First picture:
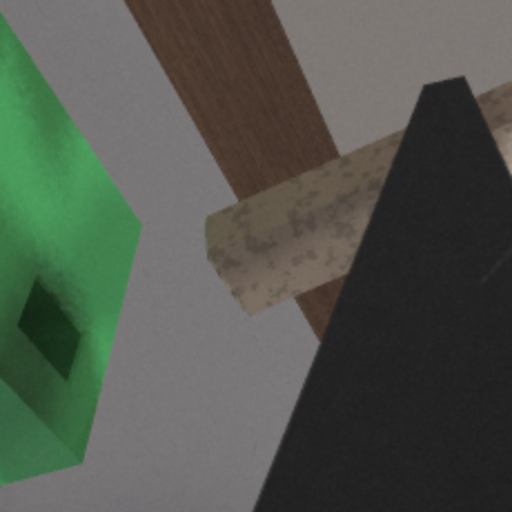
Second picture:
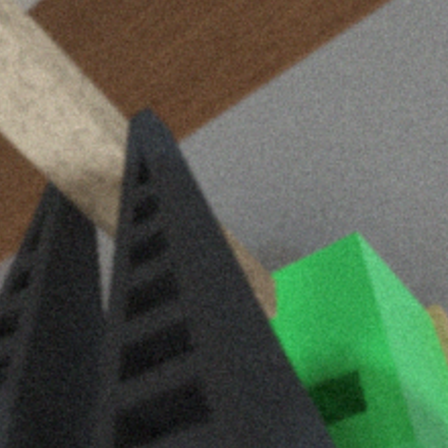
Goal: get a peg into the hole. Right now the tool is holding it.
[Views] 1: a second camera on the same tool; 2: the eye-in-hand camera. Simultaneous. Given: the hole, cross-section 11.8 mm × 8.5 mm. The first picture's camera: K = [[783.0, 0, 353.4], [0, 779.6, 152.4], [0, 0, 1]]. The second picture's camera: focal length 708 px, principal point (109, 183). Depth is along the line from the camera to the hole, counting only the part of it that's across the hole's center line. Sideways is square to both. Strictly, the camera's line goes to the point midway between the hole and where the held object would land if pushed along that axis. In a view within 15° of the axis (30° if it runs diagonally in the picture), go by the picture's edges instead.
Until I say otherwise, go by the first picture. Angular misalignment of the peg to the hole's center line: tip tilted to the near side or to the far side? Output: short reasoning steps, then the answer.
If it were straight, the peg would be seen about 71° from end-on
It's seen about 76° from end-on
Its tail end leans 76 - 71 = 5° to the far side, so its tip points to the near side
Final answer: near side

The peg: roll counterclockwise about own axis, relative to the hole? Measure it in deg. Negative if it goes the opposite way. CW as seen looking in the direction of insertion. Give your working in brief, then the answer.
Across its tip, its midline runs from (205, 241) to (240, 293)
Matched to the hole, that would run from (205, 241) to (240, 293)
So it's rolled about 0°
Final answer: 0

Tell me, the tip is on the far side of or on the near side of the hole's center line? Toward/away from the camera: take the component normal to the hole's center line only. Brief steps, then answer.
The first picture: tip at (223, 268), hole at (54, 329)
The second picture: tip at (249, 315), hole at (330, 399)
Let g be the gap along the axis, d the offset away from the first picture's camera, and s the offset downward in the first picture
s ≈ -1.4 mm
In the first picture it looks 21.5 mm out along the axis: 0.86 g + 0.52 d = 21.5
In the second picture it looks -1.0 mm across the axis (down is positive): -0.94 d - 0.33 s = -1.0
Solving: g = 24.1 mm, d = 1.6 mm
Final answer: far side

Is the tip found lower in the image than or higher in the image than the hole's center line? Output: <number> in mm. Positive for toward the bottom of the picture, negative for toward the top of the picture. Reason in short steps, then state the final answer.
Tip at (223, 268), hole at (54, 329)
Gap along the axis ≈ 24.2 mm
Pushed straight in, it lands at (57, 317)
Its miss has a component of 10.3 px toward the top of the picture
Scale that way ≈ 7.52 px/mm
Offset = 10.3 / 7.52 = 1.4 mm
Final answer: -1.4

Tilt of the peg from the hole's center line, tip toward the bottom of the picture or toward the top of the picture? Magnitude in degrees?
down, 7°

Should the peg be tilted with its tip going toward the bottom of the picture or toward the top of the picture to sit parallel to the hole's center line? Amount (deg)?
up, 7°
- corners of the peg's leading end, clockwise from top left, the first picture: (204, 225), (238, 276), (243, 311), (206, 258)
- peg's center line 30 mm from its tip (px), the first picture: (435, 174)
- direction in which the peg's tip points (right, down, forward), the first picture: [-0.91, 0.41, 0.04]
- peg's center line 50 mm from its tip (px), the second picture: (34, 93)
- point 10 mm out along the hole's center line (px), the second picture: (299, 370)
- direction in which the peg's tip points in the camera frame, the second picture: [0.67, 0.69, 0.28]
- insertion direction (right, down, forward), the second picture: [0.66, 0.62, 0.42]
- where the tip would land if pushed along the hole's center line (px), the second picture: (328, 389)

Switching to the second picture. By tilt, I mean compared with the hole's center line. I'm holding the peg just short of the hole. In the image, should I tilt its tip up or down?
Up

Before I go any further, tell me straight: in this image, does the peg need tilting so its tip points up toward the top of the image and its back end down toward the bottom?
Yes
